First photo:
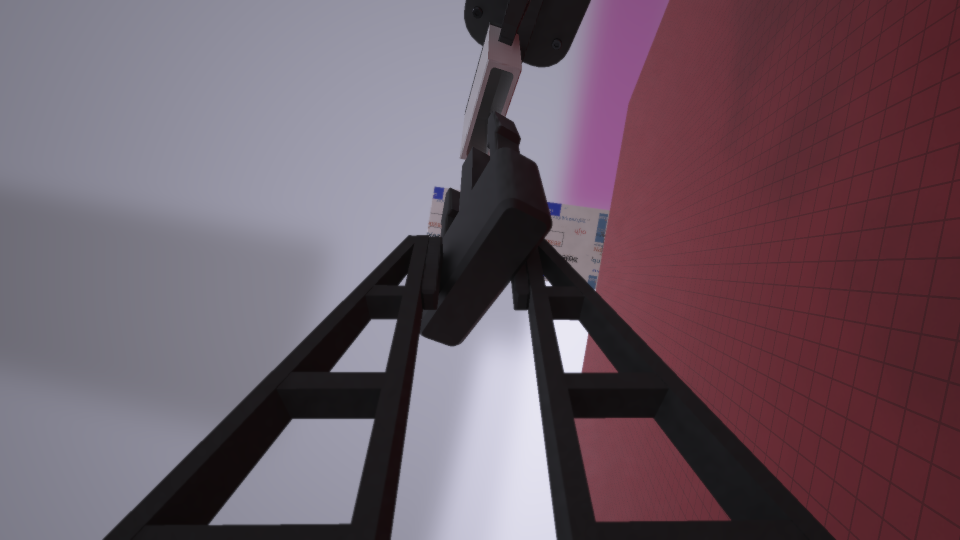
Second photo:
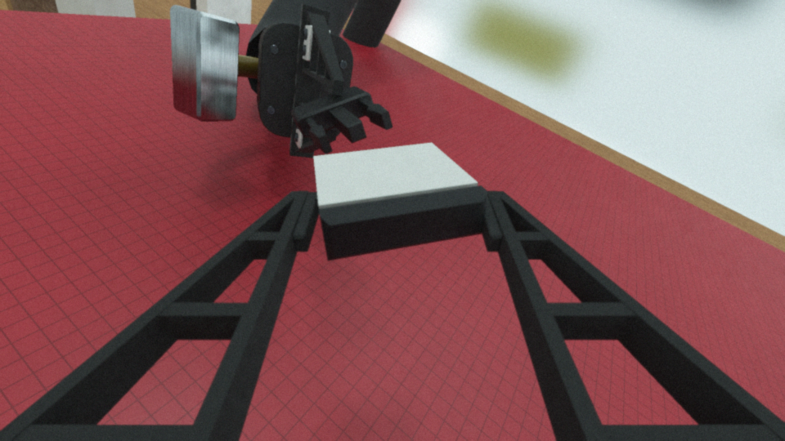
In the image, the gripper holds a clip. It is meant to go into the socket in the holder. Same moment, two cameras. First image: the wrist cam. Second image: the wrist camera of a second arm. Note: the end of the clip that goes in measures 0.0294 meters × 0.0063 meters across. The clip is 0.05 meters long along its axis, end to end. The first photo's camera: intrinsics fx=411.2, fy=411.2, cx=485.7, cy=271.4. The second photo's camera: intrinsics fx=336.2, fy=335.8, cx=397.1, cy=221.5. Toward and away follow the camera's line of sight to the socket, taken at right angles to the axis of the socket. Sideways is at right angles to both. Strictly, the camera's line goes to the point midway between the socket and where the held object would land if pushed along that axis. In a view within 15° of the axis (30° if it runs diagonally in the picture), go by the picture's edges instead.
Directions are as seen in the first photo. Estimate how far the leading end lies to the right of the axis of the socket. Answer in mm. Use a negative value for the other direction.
-2
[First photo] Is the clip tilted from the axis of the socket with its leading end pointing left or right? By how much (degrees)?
left, 2°
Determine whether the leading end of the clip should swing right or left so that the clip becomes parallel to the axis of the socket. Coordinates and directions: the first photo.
right
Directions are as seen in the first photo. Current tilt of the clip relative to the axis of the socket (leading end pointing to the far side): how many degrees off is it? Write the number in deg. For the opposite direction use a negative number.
8
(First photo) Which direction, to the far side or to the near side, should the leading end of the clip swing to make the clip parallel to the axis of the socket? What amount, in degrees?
near side, 8°
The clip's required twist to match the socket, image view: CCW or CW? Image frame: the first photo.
CCW
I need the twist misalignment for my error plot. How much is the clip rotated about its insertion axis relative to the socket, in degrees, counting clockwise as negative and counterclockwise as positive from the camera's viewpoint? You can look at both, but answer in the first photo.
-13°
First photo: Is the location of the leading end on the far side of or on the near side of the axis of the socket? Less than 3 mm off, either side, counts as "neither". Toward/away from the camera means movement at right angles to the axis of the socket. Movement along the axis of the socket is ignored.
neither
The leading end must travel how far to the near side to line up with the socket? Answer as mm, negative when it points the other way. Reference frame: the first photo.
-2
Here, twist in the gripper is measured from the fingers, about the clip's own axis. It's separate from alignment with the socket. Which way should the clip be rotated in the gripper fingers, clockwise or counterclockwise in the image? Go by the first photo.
Counterclockwise
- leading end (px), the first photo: [478, 161]
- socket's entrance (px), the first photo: [488, 118]
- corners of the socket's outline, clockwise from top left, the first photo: [491, 66], [514, 73], [485, 161], [465, 156]
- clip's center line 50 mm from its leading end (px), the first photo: [478, 286]
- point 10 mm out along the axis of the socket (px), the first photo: [487, 134]
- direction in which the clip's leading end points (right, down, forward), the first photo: [-0.02, -0.63, 0.78]
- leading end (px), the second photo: [357, 132]
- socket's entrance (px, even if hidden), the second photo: [375, 166]
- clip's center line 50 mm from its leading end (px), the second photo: [327, 106]
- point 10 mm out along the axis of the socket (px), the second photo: [369, 155]
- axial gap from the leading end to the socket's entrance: 28 mm
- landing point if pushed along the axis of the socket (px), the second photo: [370, 157]
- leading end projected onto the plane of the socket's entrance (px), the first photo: [481, 112]
